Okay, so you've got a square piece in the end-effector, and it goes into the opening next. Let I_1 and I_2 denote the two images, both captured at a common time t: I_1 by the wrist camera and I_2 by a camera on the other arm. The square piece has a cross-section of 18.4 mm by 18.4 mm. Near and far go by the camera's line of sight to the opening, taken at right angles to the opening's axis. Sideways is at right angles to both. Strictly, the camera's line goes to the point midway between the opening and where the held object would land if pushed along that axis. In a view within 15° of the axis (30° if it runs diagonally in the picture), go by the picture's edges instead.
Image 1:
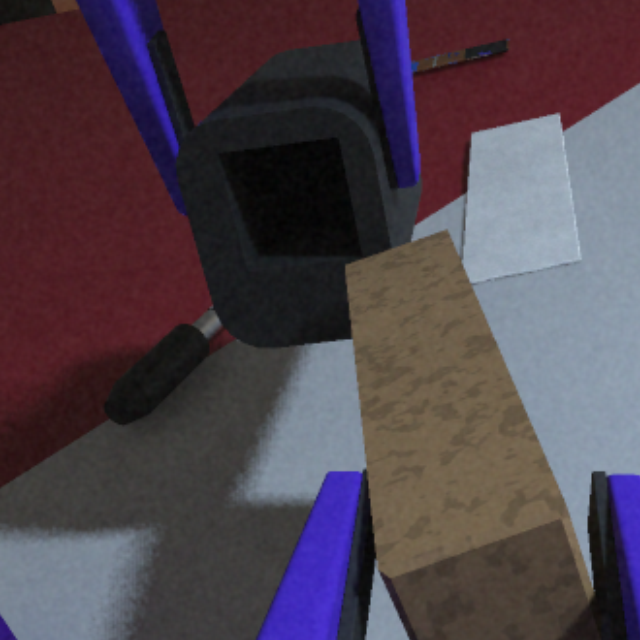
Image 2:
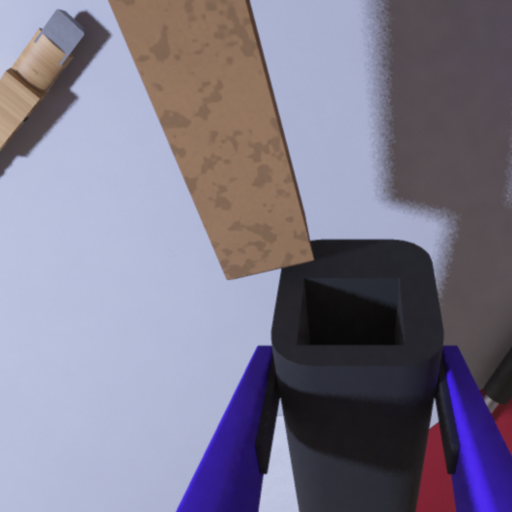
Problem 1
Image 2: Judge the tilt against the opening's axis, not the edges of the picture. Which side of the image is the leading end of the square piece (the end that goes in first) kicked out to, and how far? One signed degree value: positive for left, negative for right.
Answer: -9°
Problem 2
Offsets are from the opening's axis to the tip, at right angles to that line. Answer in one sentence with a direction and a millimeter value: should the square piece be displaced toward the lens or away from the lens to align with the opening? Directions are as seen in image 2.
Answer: It should be displaced 19.0 mm toward the lens.
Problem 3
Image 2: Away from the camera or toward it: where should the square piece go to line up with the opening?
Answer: Toward it
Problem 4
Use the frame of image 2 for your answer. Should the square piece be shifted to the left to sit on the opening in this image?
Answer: No
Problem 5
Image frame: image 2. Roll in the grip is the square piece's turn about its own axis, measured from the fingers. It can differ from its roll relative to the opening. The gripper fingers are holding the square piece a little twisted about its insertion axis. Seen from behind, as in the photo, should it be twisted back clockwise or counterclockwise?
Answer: Clockwise
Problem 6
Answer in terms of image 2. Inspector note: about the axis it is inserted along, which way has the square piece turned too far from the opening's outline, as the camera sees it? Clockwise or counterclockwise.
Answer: counterclockwise
